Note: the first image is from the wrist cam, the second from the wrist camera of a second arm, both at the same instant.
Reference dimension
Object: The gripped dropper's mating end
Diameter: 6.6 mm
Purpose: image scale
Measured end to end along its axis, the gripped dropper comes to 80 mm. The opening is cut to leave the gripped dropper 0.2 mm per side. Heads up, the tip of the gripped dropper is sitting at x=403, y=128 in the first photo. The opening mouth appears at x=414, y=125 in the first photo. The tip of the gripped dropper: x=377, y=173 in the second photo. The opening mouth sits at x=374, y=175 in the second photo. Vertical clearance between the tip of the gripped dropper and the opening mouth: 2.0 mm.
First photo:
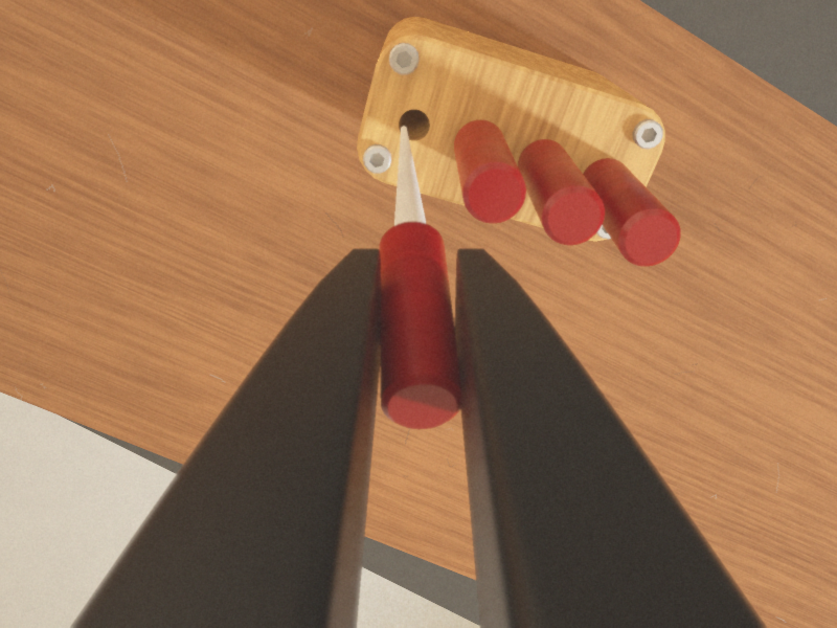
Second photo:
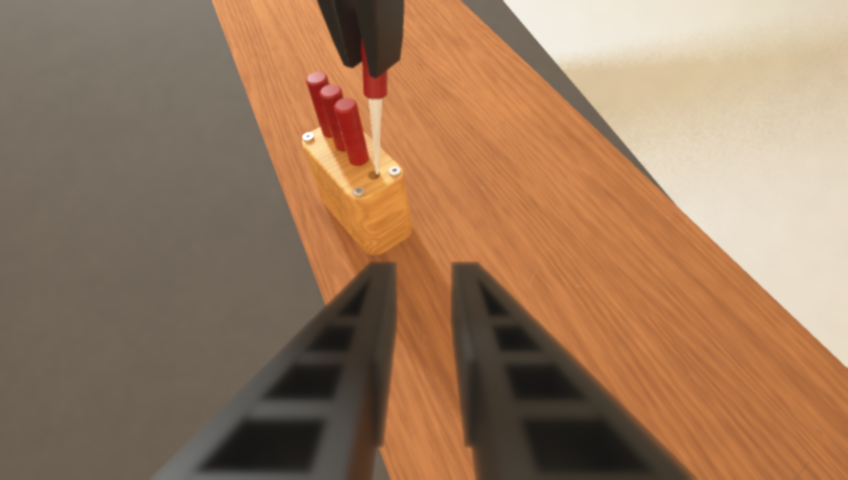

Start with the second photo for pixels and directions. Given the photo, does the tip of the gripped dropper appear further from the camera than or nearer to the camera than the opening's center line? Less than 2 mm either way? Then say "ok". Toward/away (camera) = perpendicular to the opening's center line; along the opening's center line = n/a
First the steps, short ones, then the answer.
The second photo: tip at x=377, y=173, opening at x=374, y=175
The first photo: tip at x=403, y=128, opening at x=414, y=125
Let g be the gap along the axis, d the offset away from the second photo's camera, and s the offset to the right in the second photo
s ≈ 1.8 mm
In the second photo it looks 0.4 mm out along the axis: 0.73 g + 0.68 d = 0.4
In the first photo it looks -2.3 mm across the axis (right is positive): 0.79 d - 0.62 s = -2.3
Solving: g = 1.9 mm, d = -1.5 mm
Answer: ok

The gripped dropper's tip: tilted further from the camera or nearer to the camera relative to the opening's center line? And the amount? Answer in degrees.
12° nearer
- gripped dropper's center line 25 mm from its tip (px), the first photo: x=407, y=190
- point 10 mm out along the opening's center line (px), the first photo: x=413, y=135
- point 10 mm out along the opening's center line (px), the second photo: x=370, y=161
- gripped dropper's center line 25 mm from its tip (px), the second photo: x=376, y=130
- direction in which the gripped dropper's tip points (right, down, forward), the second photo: [-0.03, 0.79, 0.61]
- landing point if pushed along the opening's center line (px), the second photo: x=377, y=176
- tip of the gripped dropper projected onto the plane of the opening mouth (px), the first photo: x=403, y=126
